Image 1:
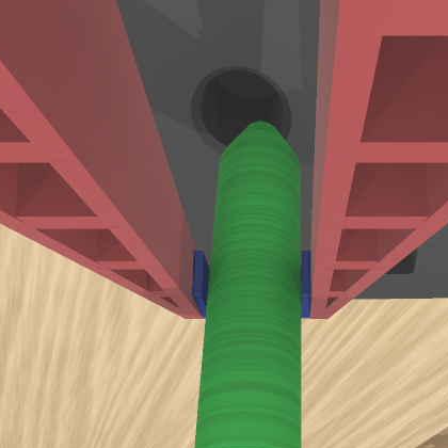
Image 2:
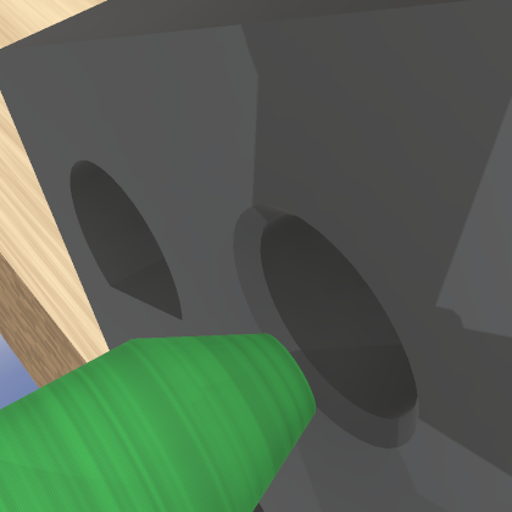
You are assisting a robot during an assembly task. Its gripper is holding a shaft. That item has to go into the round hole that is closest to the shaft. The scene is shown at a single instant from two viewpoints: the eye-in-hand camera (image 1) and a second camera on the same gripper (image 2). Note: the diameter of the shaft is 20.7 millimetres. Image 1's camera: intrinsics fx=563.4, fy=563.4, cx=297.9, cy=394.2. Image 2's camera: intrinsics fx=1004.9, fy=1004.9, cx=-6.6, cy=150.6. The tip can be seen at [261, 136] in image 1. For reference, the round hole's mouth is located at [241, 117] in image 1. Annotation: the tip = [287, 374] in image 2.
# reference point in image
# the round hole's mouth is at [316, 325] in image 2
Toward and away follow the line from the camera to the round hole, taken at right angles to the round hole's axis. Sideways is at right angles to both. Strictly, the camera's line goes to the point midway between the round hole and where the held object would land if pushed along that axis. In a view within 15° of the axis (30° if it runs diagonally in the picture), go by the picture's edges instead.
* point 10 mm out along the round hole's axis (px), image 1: [237, 140]
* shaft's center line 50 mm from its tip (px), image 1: [254, 292]
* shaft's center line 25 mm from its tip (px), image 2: [71, 494]
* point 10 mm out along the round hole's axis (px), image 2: [232, 374]
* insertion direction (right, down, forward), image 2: [0.87, -0.42, 0.24]
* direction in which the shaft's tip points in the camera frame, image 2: [0.89, -0.44, 0.14]
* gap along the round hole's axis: 3 mm
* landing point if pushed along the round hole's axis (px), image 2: [311, 360]
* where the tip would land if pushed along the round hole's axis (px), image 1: [262, 129]
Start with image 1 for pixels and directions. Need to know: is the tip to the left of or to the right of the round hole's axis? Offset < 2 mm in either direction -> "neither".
right
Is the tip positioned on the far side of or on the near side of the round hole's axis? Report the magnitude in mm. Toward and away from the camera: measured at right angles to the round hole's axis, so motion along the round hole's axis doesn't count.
far side, 2 mm
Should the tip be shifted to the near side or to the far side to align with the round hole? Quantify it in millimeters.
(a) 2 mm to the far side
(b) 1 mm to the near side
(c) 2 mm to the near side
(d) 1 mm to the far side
c
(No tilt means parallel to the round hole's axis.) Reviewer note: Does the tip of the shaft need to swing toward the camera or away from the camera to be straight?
The tip needs to swing 5.2° away from the camera.
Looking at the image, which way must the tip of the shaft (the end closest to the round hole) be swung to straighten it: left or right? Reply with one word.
right
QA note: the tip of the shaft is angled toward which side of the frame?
Left
